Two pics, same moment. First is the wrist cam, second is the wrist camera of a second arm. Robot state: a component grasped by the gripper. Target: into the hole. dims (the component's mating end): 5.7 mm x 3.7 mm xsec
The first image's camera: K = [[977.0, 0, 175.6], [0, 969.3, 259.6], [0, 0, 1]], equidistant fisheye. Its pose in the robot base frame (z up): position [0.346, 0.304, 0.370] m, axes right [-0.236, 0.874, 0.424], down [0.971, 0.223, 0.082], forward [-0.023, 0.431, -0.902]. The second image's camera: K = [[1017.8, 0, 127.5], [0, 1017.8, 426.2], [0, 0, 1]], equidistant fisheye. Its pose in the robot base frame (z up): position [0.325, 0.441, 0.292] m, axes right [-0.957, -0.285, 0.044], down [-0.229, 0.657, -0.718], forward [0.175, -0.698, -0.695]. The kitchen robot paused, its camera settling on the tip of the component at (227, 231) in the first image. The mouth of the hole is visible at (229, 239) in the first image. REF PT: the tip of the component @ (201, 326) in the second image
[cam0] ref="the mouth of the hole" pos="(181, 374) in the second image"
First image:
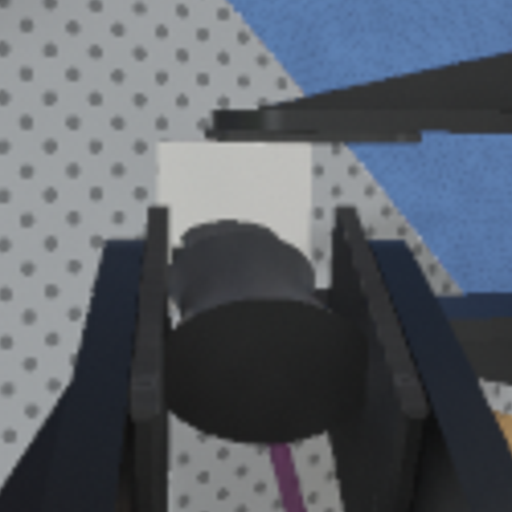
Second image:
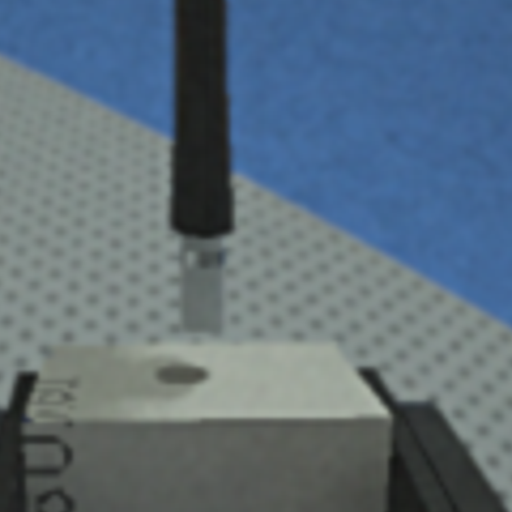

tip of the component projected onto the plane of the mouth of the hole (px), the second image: (201, 372)
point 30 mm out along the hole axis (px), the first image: (238, 271)
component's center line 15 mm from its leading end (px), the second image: (201, 148)
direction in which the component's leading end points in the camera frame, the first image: [0.02, -0.16, 0.99]
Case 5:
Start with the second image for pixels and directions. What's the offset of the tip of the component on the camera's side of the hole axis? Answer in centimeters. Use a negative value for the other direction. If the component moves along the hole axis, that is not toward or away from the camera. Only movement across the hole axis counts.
-0.1
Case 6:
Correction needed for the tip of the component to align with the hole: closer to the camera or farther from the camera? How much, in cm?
0.1 cm closer
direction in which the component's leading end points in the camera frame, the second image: [0.02, 0.95, 0.31]
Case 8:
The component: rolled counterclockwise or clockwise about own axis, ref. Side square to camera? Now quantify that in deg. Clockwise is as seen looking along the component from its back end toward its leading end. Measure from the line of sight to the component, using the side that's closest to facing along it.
Can't tell exactly from this view: somewhere between 6° clockwise and 24° counterclockwise. I'd look again from closer, or from another side.
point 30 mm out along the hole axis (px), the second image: (178, 15)
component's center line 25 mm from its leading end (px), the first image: (234, 256)
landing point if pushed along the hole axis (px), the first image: (226, 228)
